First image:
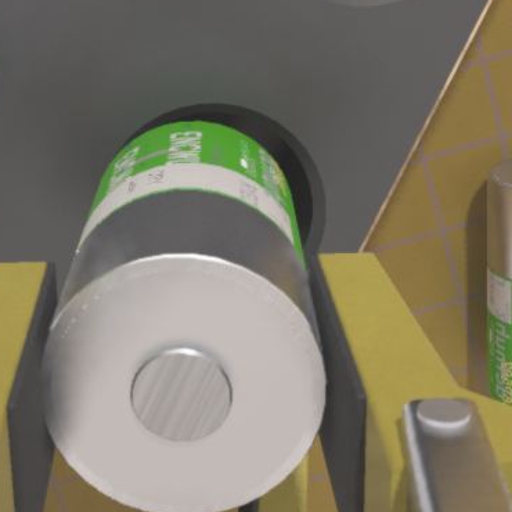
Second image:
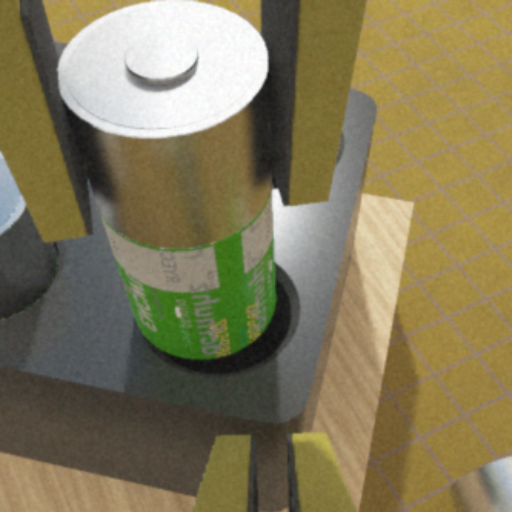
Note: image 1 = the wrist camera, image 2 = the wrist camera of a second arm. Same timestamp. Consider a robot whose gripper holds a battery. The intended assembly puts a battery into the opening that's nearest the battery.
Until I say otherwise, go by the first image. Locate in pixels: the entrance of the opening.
[212, 214]
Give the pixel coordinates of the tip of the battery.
[193, 217]
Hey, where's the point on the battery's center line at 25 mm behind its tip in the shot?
[189, 273]
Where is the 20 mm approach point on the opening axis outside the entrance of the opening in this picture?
[215, 257]
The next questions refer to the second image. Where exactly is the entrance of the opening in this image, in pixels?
[219, 307]
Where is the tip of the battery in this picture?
[204, 299]
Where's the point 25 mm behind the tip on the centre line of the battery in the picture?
[191, 224]
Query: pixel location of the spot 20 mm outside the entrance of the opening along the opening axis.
[213, 250]
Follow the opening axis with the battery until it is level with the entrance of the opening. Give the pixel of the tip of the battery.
[205, 307]
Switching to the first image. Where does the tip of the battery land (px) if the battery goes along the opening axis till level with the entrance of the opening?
[193, 211]
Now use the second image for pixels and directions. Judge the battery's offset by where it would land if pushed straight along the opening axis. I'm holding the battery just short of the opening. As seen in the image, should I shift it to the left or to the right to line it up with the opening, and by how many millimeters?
To the right, 3.1 mm
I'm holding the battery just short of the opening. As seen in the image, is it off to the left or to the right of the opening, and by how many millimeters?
To the left, 3.1 mm
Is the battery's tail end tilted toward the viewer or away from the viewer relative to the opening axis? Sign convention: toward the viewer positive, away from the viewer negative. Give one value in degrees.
0.1
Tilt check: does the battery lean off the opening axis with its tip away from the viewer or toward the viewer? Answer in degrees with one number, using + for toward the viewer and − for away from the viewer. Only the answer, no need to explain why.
-0.1
